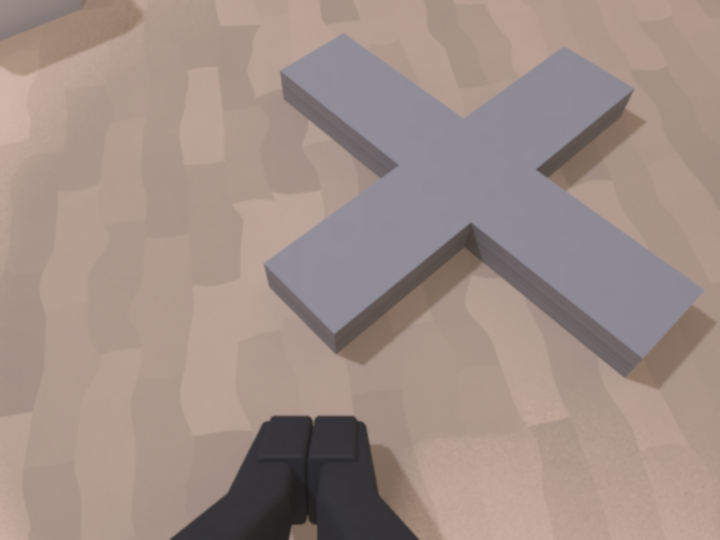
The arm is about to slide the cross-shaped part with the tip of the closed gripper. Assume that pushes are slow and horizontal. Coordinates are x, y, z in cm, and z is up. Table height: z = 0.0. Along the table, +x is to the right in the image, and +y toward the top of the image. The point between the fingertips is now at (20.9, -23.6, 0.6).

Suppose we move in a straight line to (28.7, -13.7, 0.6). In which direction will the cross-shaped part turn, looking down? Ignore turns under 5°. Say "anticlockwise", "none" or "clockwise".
anticlockwise

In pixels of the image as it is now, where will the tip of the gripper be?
(576, 130)
